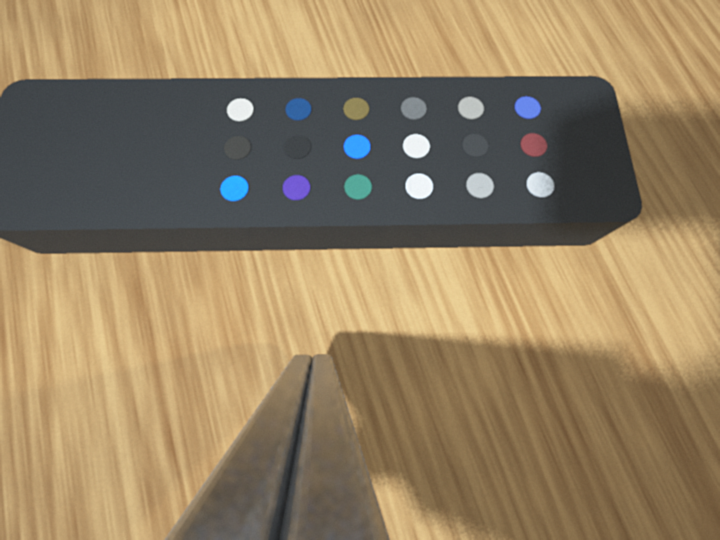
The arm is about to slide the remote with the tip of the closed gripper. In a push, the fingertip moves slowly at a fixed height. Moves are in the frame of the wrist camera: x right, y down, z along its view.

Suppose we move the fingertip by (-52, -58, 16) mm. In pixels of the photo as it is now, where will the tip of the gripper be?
(139, 152)

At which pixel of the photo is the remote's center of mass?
(315, 165)

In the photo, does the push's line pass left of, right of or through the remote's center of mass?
Left of it

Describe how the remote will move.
It slides, and turns clockwise by about 15° (seen from above).

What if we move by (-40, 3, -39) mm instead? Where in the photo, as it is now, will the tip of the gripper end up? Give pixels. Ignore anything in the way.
(15, 448)
